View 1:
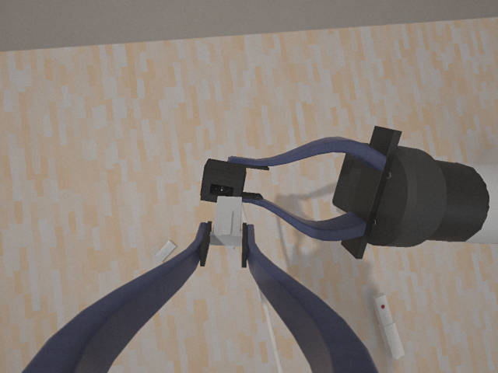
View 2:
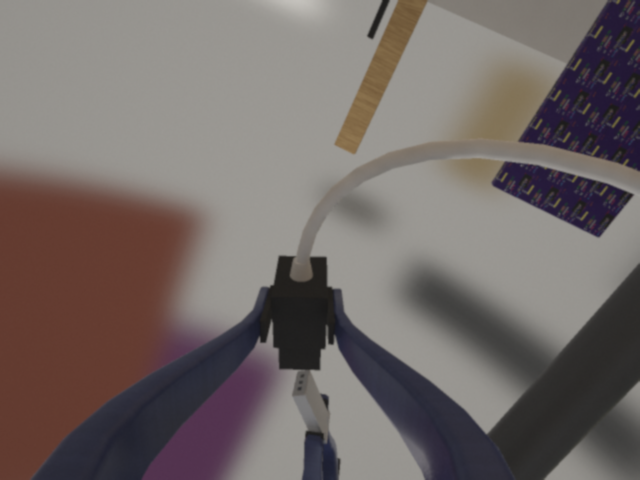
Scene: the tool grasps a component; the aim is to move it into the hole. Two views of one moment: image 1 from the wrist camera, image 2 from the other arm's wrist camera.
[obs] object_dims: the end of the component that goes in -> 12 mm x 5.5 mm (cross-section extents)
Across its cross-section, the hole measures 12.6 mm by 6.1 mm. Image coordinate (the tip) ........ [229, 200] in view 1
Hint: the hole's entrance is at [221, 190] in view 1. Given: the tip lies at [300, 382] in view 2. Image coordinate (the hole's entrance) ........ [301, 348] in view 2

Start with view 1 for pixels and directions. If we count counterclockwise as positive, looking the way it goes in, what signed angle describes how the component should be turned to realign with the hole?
-7°

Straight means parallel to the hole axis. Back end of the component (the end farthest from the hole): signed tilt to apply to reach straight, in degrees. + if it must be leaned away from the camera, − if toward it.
-18°

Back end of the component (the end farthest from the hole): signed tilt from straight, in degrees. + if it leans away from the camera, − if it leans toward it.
18°

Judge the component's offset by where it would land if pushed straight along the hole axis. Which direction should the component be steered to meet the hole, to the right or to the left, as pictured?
It should be steered to the left.
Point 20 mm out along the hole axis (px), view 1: [218, 203]
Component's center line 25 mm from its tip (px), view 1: [226, 236]
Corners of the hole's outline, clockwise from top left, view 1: [210, 183], [234, 187], [232, 198], [209, 194]
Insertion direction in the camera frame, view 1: [-0.02, -0.27, 0.96]
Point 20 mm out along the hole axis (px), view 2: [300, 385]
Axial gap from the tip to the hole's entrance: 12.3 mm
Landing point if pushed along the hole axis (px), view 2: [301, 358]
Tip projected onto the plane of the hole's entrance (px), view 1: [230, 192]

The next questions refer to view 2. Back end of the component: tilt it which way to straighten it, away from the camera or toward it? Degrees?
Away from the camera, 3°

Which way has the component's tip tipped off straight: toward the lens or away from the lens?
Away from the lens, by 3°.
